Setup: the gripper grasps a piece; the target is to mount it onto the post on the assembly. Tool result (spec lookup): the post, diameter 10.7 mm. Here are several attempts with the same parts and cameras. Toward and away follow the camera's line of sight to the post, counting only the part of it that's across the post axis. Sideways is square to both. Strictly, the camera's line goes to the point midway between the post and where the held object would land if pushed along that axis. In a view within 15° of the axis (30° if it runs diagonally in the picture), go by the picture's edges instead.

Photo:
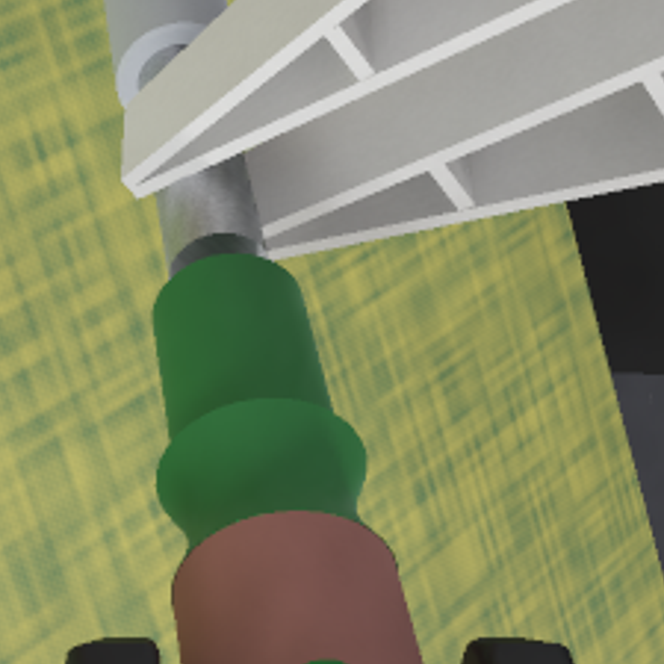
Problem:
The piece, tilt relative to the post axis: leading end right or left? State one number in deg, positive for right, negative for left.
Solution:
0
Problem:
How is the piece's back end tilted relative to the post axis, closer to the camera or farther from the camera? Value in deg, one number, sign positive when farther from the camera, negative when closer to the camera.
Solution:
0
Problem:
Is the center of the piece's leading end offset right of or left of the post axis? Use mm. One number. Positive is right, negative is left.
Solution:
0.0

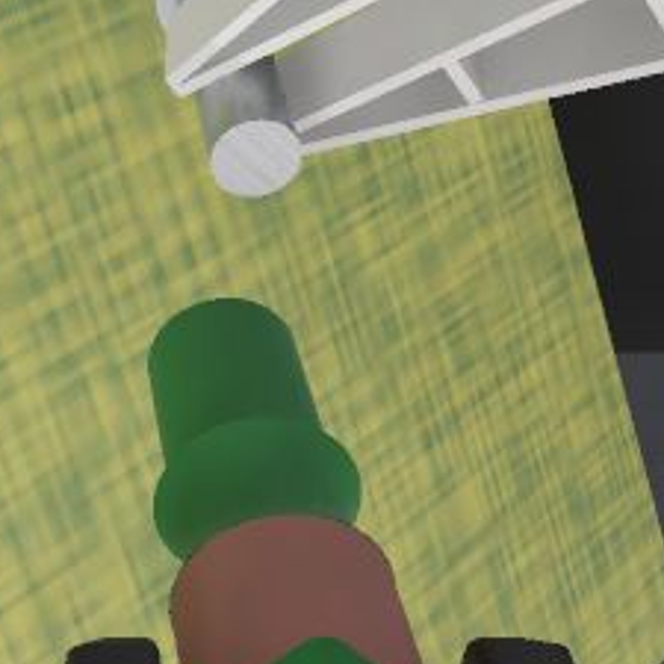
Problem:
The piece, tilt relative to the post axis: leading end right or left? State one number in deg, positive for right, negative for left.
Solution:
-2
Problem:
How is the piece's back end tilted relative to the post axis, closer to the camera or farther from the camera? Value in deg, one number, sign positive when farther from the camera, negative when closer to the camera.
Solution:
-7
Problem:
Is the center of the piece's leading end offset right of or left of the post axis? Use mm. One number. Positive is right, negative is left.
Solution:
-8.5

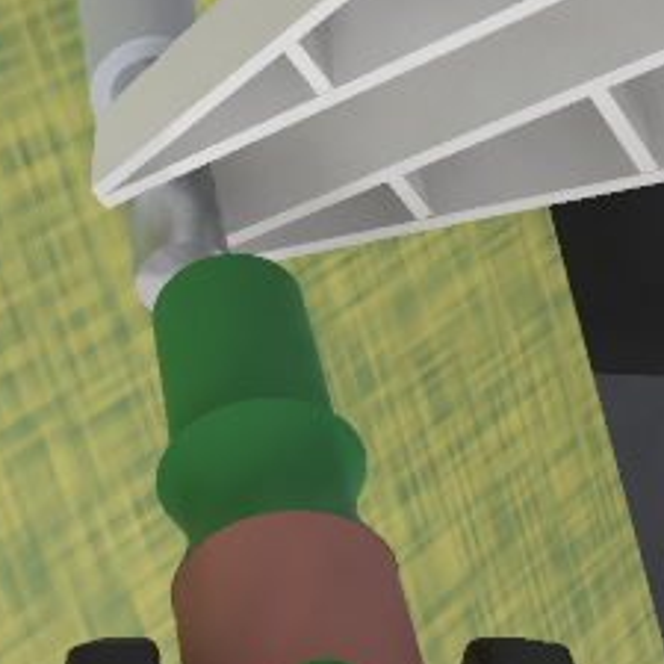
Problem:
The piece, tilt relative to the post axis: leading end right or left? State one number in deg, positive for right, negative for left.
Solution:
0
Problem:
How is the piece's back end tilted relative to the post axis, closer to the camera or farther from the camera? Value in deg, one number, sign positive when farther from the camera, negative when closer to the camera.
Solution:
0
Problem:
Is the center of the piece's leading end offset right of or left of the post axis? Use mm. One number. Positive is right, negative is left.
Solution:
3.7

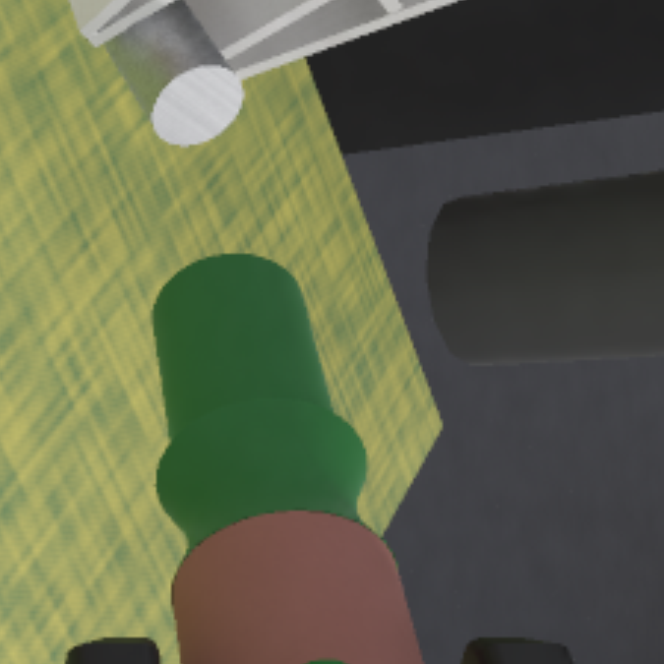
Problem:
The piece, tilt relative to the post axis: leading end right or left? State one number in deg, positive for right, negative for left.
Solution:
11
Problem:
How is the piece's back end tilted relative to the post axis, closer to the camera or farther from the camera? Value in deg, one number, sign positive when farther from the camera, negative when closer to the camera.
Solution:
-12
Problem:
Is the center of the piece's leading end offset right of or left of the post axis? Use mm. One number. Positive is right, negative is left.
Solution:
-8.6

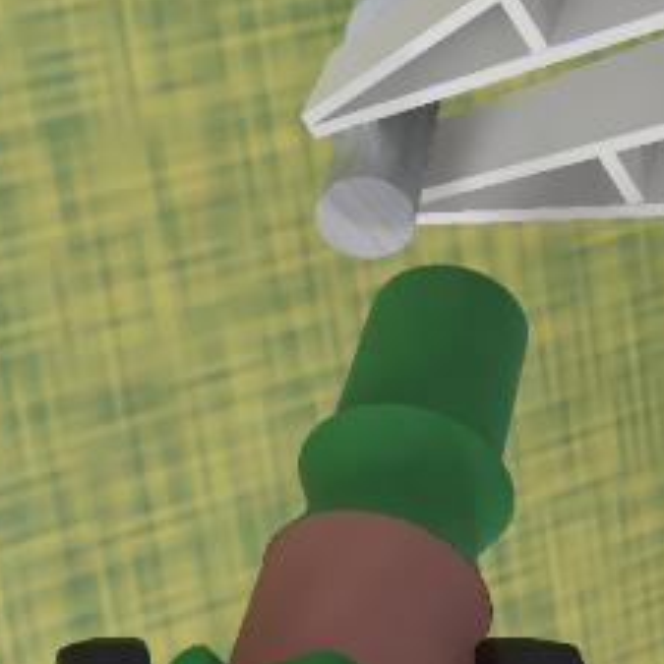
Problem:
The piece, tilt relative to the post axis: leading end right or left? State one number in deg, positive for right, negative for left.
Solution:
4
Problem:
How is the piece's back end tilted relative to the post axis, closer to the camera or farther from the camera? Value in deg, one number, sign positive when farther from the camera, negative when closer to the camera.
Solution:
0
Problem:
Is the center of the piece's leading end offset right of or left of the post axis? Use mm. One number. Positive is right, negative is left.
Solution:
10.4
